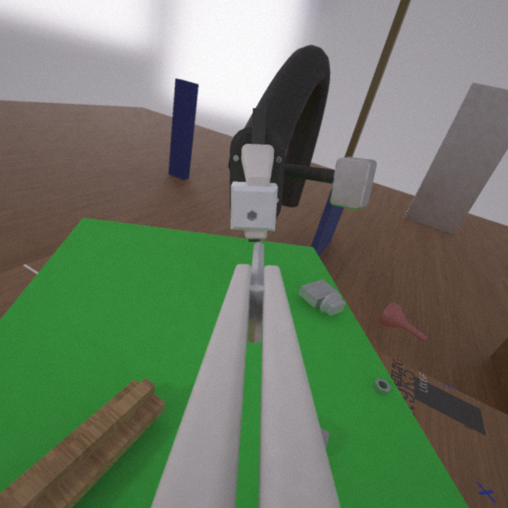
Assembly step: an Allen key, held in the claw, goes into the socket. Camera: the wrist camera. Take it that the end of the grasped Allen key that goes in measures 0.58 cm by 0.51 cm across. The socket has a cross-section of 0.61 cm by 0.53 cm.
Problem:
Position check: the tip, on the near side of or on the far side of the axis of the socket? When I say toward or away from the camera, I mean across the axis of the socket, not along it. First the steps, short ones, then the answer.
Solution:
Tip at (258, 246), socket at (252, 216)
Gap along the axis ≈ 9.8 mm
Pushed straight in, it lands at (258, 240)
Its miss has a component of 24.2 px to the far side
Scale that way ≈ 1.76 px/mm
Offset = 24.2 / 1.76 = 13.8 mm
Final answer: Far side
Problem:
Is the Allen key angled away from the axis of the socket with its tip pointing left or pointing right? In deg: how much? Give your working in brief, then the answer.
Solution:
Tip at (258, 246)
50 mm back along its center line: (256, 290)
If it were straight, that would be at (260, 292)
The difference has a component of 3.3 px left
At about 2.69 px/mm, that's 3.3 / 2.69 = 1.2 mm
Its tail end leans asin(1.2 / 50) = 1° that way, so its tip points right
Final answer: Right, 1°
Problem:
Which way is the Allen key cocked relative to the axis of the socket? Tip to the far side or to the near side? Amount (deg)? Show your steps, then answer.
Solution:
Tip at (258, 246)
50 mm back along its center line: (256, 290)
If it were straight, that would be at (260, 292)
The difference has a component of 2.3 px to the near side
At about 2.38 px/mm, that's 2.3 / 2.38 = 1.0 mm
Its tail end leans asin(1.0 / 50) = 1° that way, so its tip points to the far side
Final answer: Far side, 1°
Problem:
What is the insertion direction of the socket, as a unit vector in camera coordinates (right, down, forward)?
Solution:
[0.01, -0.38, 0.93]
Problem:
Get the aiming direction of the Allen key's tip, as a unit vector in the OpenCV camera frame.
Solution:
[0.03, -0.36, 0.93]
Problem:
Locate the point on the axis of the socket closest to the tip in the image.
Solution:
(251, 221)
